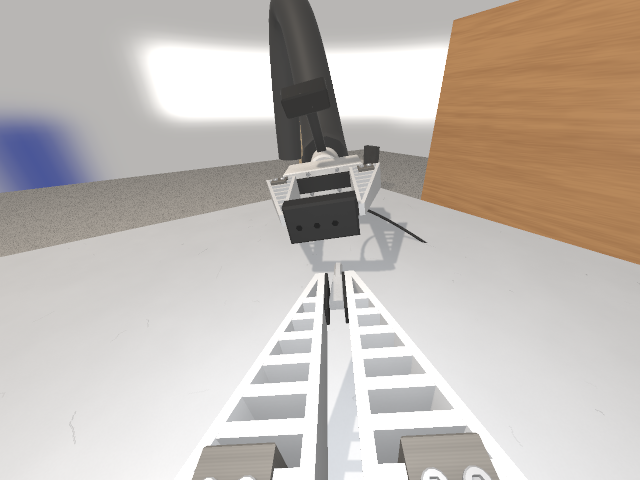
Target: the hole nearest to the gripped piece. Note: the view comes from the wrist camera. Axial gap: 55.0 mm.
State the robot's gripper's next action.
Tilt the gripped piece's back end 4° right, pivoting on its leading end. Turn it 3° counterclockwise, as seen from its back end. Move the gripped piece 0.7 mm left and 0.7 mm to the near side. Then guide it straight in.
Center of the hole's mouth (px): (335, 223)
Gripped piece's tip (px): (338, 265)
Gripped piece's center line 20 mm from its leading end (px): (337, 288)
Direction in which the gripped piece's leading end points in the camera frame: [0.06, -0.51, 0.86]
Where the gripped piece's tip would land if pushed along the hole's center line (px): (336, 223)
